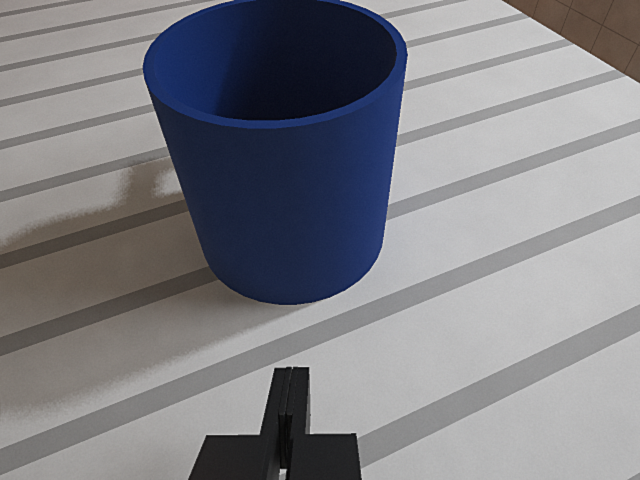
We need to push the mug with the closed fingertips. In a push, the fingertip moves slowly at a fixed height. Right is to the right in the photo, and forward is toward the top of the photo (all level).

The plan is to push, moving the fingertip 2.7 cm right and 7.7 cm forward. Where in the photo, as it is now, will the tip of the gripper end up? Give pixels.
[368, 202]

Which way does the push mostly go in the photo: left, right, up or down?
up

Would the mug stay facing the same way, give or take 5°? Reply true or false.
false

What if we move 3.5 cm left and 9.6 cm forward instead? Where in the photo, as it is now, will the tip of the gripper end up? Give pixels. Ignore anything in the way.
[220, 171]

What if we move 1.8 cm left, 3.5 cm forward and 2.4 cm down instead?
[252, 324]
